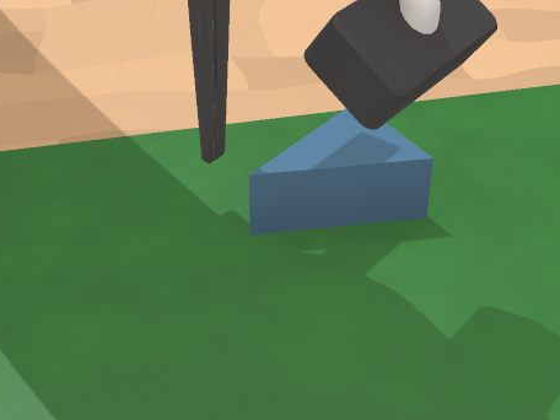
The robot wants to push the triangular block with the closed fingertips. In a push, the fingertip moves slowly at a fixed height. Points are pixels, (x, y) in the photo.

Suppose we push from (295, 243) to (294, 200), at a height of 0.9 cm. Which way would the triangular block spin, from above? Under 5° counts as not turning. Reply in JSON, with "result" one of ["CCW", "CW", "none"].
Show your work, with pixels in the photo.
In the photo, it goes mostly up.
The center of mass is at (345, 172). Projected to the push's height, it's at (345, 185).
The push's line passes left of the center of mass.
Pushing up, left of the center of mass, turns it clockwise.
Answer: {"result": "CW"}
